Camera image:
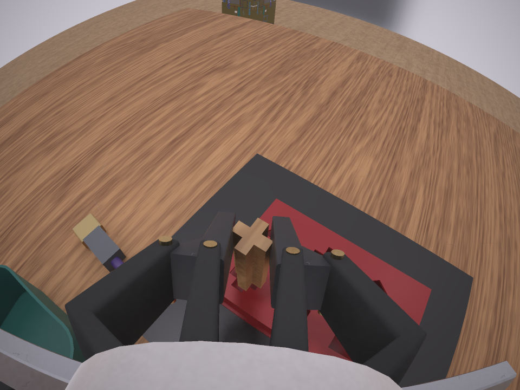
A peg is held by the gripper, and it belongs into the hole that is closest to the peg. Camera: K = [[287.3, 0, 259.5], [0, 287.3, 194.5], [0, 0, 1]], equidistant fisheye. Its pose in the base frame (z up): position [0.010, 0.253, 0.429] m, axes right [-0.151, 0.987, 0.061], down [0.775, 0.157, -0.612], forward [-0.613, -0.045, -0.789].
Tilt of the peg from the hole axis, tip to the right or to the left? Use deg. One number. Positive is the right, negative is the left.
+1
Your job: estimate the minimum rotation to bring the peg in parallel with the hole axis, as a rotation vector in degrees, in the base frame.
[-1, -3, 0]
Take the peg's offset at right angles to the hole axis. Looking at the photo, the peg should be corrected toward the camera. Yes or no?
No
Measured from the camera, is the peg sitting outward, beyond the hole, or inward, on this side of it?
Inward
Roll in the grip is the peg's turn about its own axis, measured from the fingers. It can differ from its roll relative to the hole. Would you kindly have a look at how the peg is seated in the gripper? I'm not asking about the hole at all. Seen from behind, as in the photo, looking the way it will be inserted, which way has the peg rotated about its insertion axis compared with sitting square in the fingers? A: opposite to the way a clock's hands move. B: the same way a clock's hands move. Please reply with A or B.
B
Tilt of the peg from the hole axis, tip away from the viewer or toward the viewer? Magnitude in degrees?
3° away
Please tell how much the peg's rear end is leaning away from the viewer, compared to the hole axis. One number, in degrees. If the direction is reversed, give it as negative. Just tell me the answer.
-3
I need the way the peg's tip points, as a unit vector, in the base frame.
[-0.05, 0.01, -1.00]
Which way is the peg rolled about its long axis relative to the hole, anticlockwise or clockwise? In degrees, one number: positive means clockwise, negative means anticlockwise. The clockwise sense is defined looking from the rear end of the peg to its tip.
-2
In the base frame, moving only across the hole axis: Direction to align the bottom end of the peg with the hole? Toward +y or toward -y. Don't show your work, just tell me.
-y
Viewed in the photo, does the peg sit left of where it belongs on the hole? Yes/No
No
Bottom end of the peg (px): [250, 276]
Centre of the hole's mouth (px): [245, 276]
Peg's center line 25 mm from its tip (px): [251, 260]
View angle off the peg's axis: 19°
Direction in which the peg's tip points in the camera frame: [-0.04, 0.57, 0.82]
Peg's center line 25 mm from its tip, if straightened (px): [252, 257]
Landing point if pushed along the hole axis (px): [249, 284]
